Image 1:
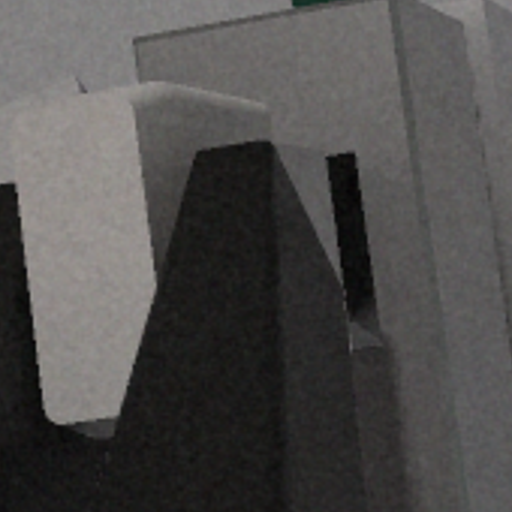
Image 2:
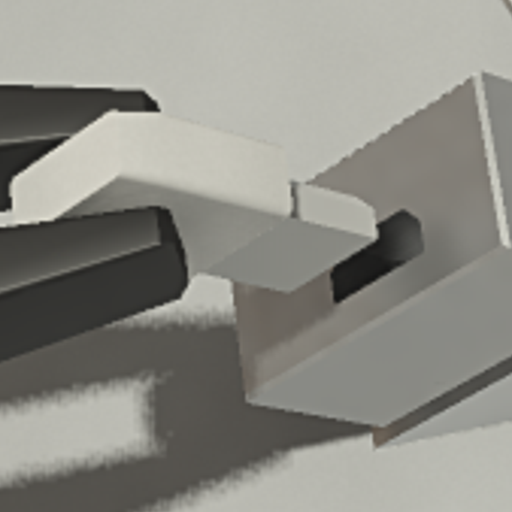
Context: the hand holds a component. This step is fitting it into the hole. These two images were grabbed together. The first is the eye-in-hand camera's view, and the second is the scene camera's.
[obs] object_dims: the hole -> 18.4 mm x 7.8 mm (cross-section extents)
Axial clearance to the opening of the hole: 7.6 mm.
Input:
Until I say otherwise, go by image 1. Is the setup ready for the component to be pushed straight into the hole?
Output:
Yes. It's lined up and straight, so guide it straight in.

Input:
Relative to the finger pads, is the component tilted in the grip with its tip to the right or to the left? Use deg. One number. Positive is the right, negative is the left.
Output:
0

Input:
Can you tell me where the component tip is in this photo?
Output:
(300, 256)

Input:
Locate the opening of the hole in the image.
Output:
(329, 254)

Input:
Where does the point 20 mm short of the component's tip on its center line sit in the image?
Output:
(213, 257)

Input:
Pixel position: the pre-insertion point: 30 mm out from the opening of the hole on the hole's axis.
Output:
(203, 256)

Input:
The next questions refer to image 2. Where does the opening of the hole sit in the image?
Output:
(375, 253)

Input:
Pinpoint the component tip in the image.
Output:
(330, 241)

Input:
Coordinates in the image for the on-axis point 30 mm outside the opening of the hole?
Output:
(194, 209)

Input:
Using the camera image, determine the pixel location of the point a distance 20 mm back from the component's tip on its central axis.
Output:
(208, 212)

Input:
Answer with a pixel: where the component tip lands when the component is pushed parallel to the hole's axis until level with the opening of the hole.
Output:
(374, 252)

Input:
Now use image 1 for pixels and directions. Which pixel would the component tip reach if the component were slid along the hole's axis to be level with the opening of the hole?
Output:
(327, 255)
